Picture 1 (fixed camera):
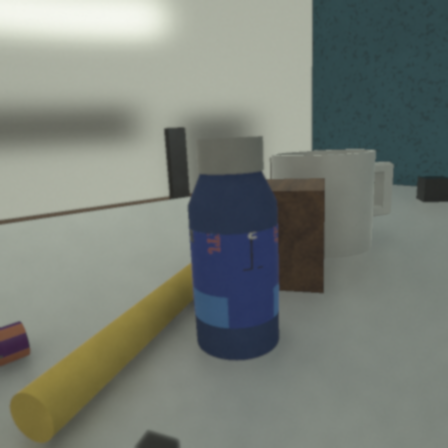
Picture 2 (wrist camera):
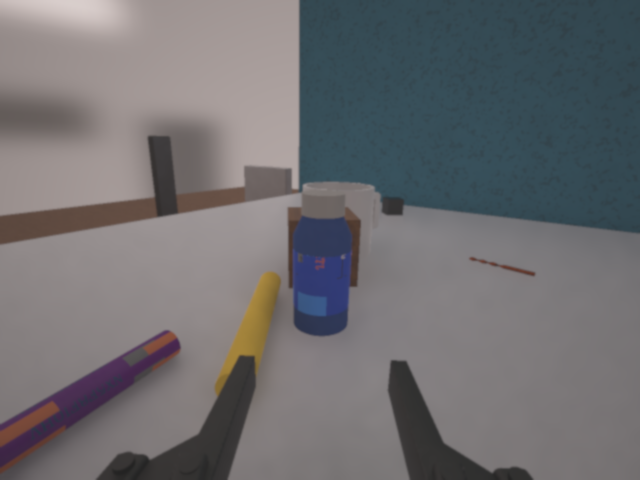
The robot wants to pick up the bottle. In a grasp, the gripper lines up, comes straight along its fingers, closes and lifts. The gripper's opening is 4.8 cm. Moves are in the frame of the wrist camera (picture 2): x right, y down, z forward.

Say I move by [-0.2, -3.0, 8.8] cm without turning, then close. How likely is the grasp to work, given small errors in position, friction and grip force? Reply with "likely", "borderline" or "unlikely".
unlikely

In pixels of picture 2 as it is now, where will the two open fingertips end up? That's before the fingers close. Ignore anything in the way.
[280, 268] and [356, 270]

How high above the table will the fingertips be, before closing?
4.5 cm

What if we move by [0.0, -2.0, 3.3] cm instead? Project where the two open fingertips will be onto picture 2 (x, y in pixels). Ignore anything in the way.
[269, 298] and [373, 301]

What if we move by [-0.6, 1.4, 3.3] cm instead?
[257, 373] and [361, 376]
